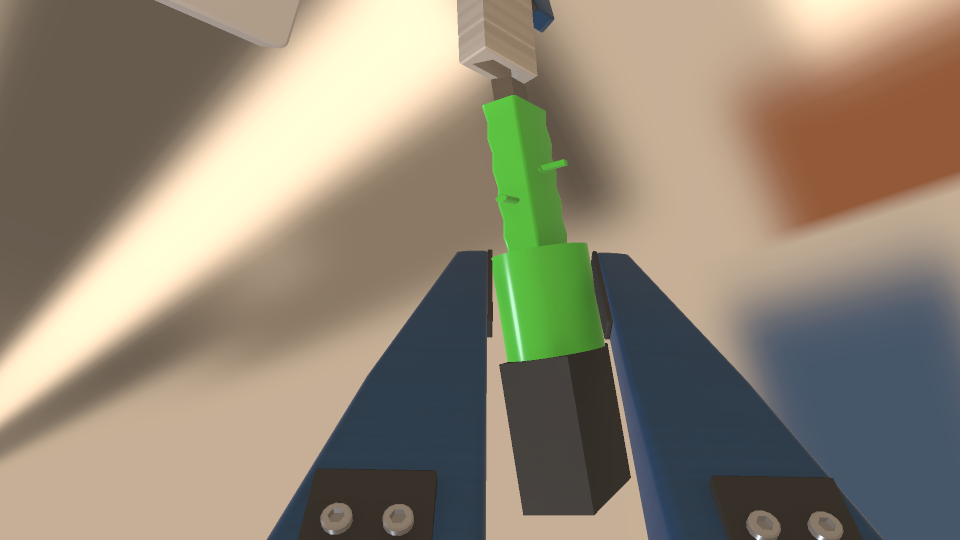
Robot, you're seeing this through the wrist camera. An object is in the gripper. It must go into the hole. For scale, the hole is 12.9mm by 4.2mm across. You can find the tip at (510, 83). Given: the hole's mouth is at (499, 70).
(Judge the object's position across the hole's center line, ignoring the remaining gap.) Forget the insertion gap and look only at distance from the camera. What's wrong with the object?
Too far from the camera.
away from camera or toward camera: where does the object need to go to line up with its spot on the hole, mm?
toward camera, 2.6 mm
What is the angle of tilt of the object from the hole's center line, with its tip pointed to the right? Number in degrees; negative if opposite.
-6
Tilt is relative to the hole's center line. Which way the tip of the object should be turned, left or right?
It should be turned to the right.
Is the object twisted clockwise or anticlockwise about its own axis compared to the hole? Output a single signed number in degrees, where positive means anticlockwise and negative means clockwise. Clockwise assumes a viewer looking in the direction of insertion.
-16
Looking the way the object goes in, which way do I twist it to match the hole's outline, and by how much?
Counterclockwise, 16°
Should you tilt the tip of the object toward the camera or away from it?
away
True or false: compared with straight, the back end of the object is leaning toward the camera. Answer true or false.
false
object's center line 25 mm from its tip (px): (528, 189)
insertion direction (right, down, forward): [-0.04, -0.95, 0.30]
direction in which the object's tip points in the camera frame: [-0.16, -0.98, 0.08]
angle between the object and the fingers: 50 degrees
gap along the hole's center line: 1.7 mm
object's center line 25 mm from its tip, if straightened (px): (517, 182)
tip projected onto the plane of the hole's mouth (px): (510, 76)
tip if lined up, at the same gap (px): (499, 77)
